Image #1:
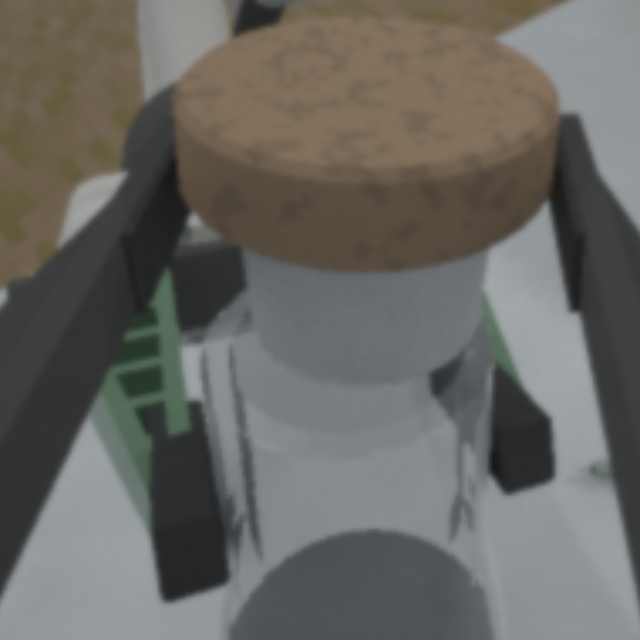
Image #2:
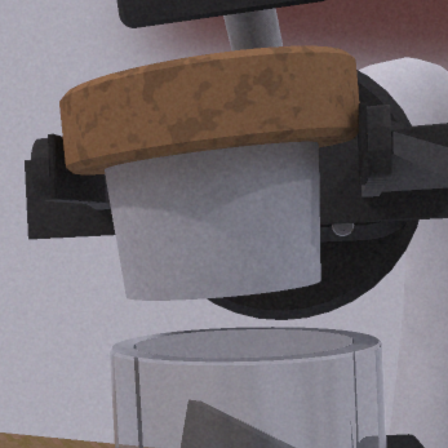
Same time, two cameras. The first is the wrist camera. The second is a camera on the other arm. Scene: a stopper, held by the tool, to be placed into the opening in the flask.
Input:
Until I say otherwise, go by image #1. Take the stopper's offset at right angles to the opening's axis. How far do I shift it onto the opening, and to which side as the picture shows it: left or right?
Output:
2.4 mm to the left
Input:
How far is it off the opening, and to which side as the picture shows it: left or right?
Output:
2.4 mm to the right
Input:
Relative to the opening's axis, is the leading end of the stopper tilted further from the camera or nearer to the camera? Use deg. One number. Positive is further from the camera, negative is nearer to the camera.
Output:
-1
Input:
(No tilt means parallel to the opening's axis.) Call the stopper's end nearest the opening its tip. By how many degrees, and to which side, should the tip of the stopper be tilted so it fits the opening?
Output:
3° to the right
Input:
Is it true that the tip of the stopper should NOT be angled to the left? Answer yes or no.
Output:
yes
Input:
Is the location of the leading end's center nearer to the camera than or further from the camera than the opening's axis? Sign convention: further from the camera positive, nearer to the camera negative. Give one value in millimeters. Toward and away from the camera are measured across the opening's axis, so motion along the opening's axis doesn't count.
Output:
-2.7
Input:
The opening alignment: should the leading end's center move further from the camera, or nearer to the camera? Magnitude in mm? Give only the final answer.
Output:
2.7 mm further
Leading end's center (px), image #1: [366, 305]
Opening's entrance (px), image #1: [349, 340]
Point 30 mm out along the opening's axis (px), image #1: [339, 134]
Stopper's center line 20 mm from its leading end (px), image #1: [369, 162]
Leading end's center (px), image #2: [220, 288]
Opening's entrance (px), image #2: [240, 342]
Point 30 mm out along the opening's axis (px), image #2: [230, 130]
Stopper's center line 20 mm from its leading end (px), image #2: [207, 150]
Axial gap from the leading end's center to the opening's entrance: 7.6 mm
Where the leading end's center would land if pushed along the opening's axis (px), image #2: [223, 340]
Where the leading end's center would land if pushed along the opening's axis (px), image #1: [368, 353]
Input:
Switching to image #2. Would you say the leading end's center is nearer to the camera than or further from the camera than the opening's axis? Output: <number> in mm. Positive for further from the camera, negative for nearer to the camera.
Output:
+2.7
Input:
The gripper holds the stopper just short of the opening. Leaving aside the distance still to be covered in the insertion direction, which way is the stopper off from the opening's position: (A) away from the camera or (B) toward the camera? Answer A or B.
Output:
A
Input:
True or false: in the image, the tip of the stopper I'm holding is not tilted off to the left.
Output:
True
